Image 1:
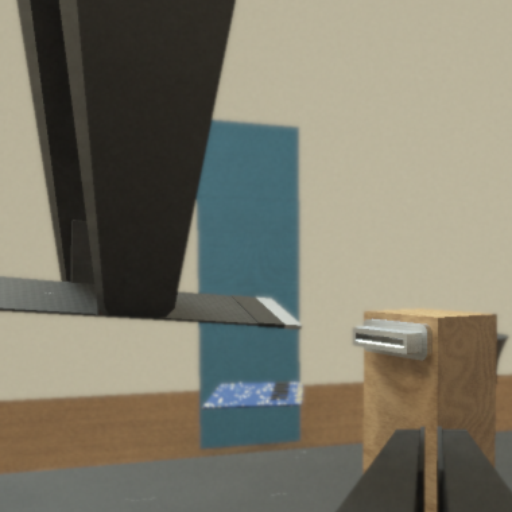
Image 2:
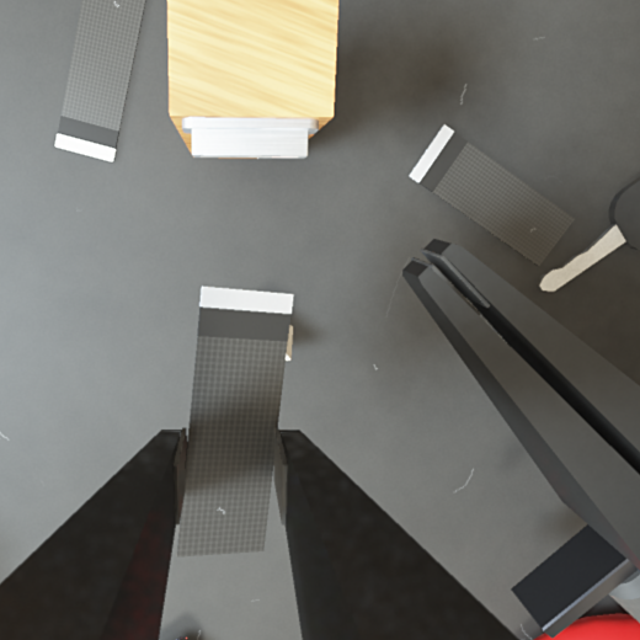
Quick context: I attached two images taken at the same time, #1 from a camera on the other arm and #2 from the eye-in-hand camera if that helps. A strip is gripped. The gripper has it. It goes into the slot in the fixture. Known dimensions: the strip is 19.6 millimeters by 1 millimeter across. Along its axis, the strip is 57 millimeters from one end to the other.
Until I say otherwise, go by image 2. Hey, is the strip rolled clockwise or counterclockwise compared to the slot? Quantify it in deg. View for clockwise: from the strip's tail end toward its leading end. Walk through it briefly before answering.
Across its leading end, its midline runs from (202, 286) to (292, 294)
Matched to the slot, that would run from (201, 285) to (295, 295)
So it's rolled about 16° clockwise
So: Clockwise, 16 degrees
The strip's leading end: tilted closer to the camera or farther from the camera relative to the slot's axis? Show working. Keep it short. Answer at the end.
If it were straight, the strip would be seen about 98° from end-on
It's seen about 92° from end-on
Its tail end leans 98 - 92 = 6° closer to the camera, so its leading end points farther from the camera
So: Farther
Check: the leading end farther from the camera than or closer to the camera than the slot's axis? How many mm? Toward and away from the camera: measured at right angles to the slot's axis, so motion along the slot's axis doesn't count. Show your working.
Image 2: leading end at (248, 290), slot at (249, 156)
Image 1: leading end at (285, 313), slot at (378, 339)
Let g be the gap along the axis, d the offset away from image 2's camera, and s the offset to the right in image 2
s ≈ 0.2 mm
In image 2 it looks 26.2 mm out along the axis: 0.99 g + 0.1 d = 26.2
In image 1 it looks -8.0 mm across the axis (down is positive): 1.0 d + 0.09 s = -8.0
Solving: g = 27.3 mm, d = -8.0 mm
So: Closer, 8.0 mm
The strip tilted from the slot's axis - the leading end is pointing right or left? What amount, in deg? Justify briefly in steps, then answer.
Leading end at (248, 290)
50 mm back along its center line: (224, 521)
If it were straight, that would be at (245, 511)
The difference has a component of 20.4 px left
At about 4.54 px/mm, that's 20.4 / 4.54 = 4.5 mm
Its tail end leans asin(4.5 / 50) = 5° that way, so its leading end points right
So: Right, 5 degrees
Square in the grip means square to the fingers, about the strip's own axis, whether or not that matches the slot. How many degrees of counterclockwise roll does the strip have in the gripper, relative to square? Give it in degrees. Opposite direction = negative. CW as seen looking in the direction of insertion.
-17
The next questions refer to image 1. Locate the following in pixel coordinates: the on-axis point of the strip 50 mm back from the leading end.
(31, 294)
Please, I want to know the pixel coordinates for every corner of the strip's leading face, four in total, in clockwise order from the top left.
(271, 298), (302, 325), (301, 329), (270, 302)
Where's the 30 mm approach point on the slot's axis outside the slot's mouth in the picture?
(274, 348)
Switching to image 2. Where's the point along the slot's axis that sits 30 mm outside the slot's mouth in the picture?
(247, 298)
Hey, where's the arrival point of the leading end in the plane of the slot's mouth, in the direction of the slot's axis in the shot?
(250, 152)
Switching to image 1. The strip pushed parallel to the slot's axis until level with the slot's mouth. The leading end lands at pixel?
(377, 309)
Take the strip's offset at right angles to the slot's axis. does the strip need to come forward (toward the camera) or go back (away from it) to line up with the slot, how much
back, 0.7 mm
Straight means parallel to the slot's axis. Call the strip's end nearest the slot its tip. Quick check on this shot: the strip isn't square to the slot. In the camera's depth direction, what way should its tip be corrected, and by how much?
Away from the camera, 5°
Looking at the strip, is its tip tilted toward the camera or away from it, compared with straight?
toward
